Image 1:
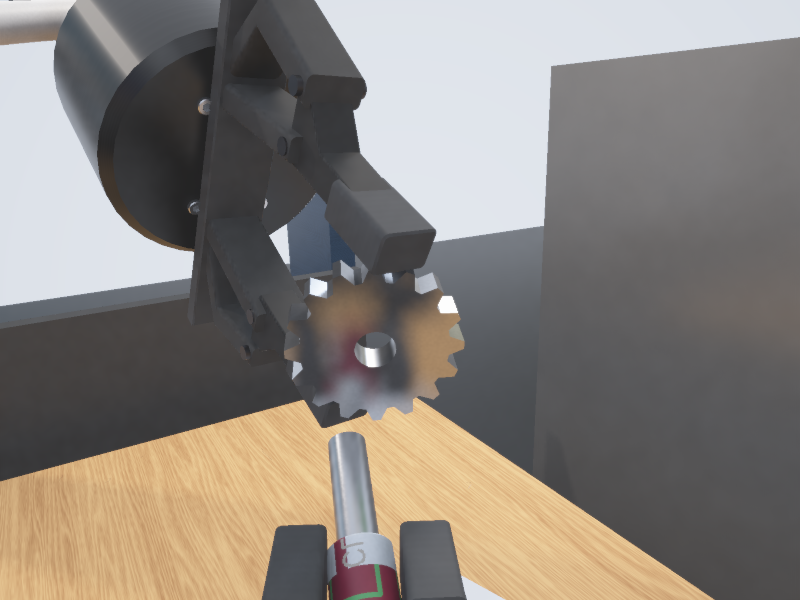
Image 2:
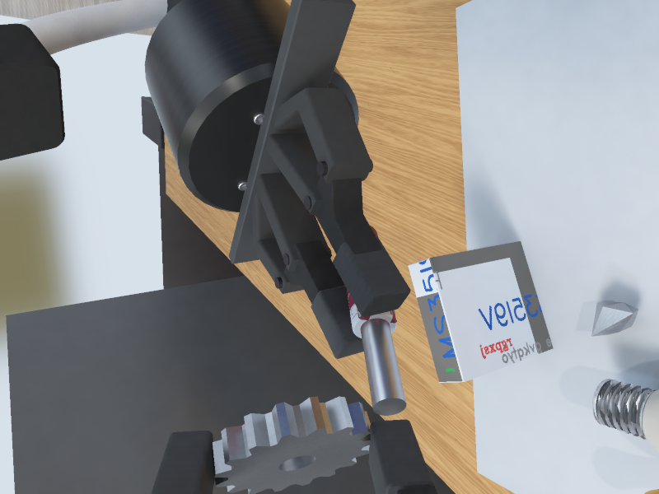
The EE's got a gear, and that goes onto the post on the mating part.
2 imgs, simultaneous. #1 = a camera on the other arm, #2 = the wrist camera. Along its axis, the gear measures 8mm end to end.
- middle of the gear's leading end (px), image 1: (375, 349)
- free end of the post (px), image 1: (346, 443)
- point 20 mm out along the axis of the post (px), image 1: (339, 383)
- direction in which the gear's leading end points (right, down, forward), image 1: [0.10, 0.48, -0.87]
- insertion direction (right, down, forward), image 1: [0.16, 0.64, -0.75]
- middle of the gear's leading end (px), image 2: (291, 433)
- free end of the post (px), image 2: (389, 407)
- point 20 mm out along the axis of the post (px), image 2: (403, 481)
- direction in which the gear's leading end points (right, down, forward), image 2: [-0.25, -0.74, 0.63]
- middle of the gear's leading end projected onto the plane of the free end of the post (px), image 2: (290, 413)
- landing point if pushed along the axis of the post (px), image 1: (378, 367)
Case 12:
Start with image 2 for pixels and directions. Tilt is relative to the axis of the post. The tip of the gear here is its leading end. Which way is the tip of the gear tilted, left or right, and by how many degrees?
Left, 9 degrees
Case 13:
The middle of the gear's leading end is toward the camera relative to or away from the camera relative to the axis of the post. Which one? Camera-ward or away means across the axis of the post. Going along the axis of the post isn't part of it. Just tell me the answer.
toward
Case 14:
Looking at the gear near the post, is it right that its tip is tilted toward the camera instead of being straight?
Yes
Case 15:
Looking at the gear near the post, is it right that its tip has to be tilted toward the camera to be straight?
No
